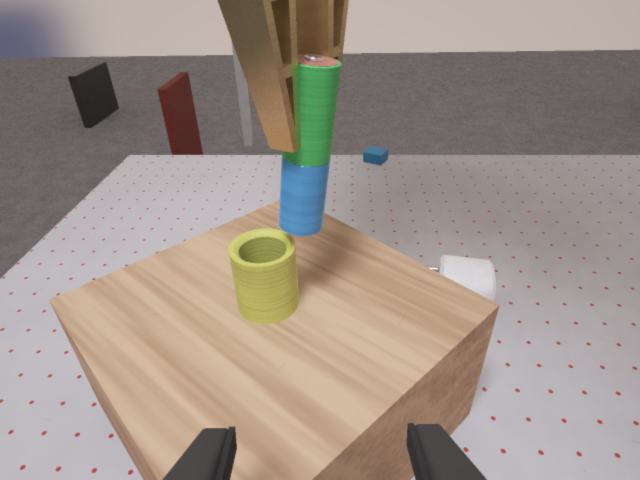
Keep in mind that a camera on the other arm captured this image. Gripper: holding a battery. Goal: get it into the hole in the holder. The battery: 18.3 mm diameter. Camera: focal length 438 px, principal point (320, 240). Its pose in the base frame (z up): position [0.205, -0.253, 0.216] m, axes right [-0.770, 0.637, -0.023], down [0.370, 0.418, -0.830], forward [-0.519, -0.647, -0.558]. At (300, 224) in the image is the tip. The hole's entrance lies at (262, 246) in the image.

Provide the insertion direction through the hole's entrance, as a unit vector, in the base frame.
[0.00, 0.00, -1.00]

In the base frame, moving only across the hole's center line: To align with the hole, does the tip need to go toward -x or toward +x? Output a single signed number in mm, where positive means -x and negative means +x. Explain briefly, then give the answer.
Move to the right ≈ -16.7 mm, along [-0.84, 0.54, 0.00]
Move away from the viewer ≈ -1.8 mm, along [-0.54, -0.84, 0.00]
x: -16.7 × -0.84 + -1.8 × -0.54 = 15.0 mm
Answer: -15.0

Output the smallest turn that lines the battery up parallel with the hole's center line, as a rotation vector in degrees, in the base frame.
[4, 5, 0]

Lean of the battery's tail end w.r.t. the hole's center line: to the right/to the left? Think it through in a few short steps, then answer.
Tip at (300, 224)
50 mm back along its center line: (310, 104)
If it were straight, that would be at (293, 104)
The difference has a component of 16.5 px to the right
At about 2.84 px/mm, that's 16.5 / 2.84 = 5.8 mm
Its tail end leans asin(5.8 / 50) = 7° that way, so its tip points to the left
Answer: right

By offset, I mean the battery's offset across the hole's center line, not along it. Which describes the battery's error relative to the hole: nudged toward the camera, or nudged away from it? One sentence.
It's nudged away from the camera.

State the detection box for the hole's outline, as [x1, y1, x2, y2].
[237, 233, 286, 260]

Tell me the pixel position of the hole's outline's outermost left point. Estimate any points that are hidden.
(237, 248)

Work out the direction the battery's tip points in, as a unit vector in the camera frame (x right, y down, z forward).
[-0.09, 0.82, 0.56]

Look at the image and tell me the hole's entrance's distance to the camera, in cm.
18.5 cm

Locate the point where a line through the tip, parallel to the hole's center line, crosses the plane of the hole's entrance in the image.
(301, 240)

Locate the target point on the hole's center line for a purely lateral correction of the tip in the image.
(260, 230)

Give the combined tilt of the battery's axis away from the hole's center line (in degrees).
7°
